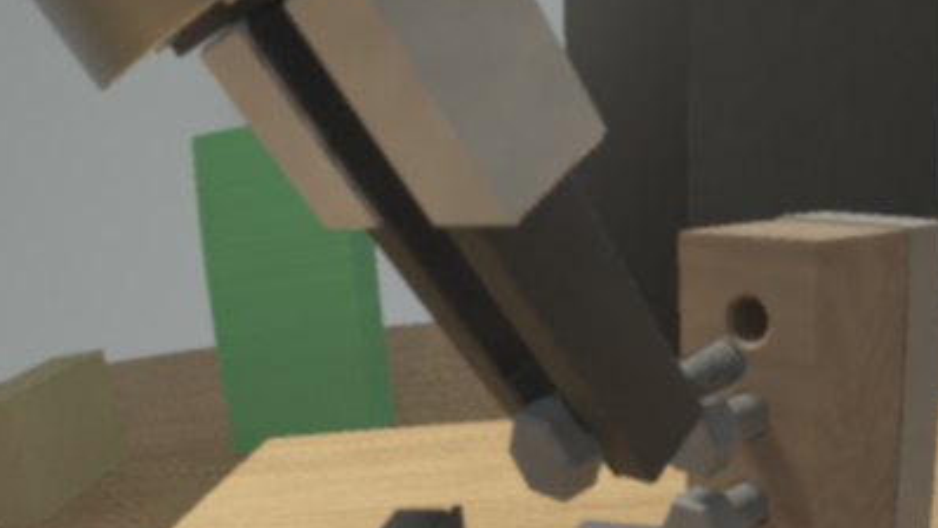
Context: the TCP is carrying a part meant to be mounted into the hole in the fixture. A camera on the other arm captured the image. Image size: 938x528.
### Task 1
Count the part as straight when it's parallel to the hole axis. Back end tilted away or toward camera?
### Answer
away
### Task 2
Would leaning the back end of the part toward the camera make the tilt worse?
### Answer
No
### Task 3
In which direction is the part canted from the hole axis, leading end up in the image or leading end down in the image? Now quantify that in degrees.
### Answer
up, 7 degrees
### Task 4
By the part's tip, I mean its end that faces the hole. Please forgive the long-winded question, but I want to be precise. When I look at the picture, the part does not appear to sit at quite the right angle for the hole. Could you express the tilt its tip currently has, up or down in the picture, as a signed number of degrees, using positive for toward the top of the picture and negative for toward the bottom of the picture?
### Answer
+7°
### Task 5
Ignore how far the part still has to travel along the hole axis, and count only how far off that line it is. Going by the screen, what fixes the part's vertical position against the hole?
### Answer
Bring it higher
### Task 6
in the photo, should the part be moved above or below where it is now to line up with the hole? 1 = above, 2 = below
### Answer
1
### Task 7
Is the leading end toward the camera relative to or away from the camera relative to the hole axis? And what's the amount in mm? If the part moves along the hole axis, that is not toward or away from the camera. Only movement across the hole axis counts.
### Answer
toward, 1 mm
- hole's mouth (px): (747, 320)
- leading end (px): (729, 359)
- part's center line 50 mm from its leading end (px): (581, 435)
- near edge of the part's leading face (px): (745, 355)
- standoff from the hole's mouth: 13 mm
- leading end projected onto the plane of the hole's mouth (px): (758, 350)
